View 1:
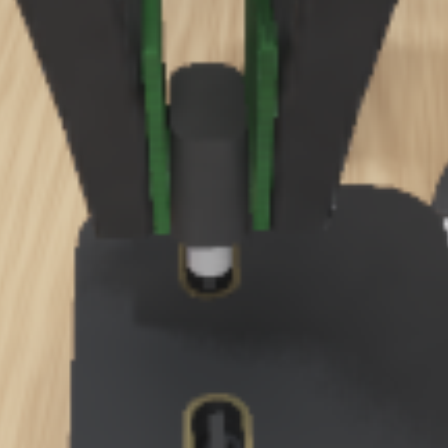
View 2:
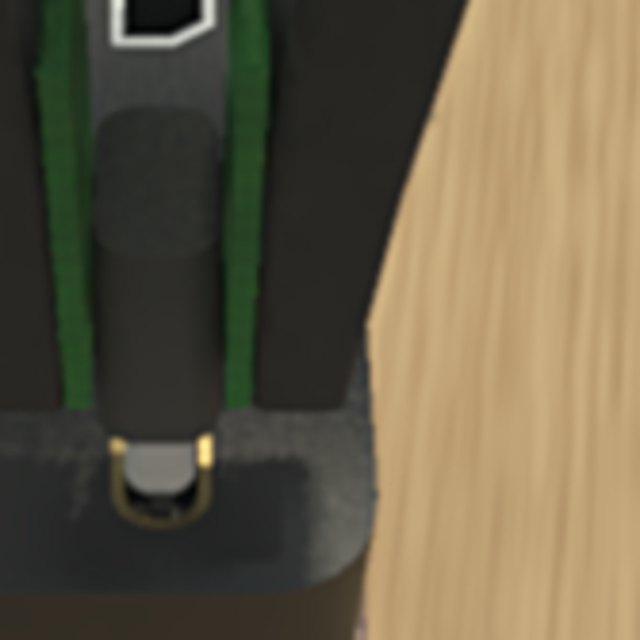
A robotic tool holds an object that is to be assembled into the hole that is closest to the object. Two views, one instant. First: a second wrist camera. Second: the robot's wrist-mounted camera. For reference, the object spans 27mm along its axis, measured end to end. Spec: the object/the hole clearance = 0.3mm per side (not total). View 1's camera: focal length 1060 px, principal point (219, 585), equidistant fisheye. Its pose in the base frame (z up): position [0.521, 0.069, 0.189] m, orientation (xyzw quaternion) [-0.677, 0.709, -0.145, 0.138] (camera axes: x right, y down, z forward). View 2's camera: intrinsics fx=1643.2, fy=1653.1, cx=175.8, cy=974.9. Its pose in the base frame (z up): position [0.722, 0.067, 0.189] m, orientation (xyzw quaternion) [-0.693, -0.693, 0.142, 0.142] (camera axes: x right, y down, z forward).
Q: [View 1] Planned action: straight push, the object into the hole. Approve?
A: Yes. It's lined up and straight, so push it straight in.
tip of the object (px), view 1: (209, 244)
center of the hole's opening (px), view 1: (208, 258)
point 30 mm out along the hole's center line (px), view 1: (206, 101)
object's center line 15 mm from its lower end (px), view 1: (208, 169)
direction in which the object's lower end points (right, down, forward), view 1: [0.00, 0.39, 0.92]
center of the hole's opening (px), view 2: (161, 460)
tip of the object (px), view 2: (160, 438)
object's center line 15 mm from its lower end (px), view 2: (158, 307)
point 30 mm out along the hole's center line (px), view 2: (158, 180)
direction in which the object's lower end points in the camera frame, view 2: [0.00, 0.39, 0.92]
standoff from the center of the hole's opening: 3.0 mm
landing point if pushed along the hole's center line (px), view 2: (160, 461)
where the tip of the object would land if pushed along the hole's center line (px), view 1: (209, 258)

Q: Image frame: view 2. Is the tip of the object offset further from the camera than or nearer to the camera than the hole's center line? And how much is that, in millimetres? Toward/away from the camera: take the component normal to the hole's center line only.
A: 0.1 mm nearer
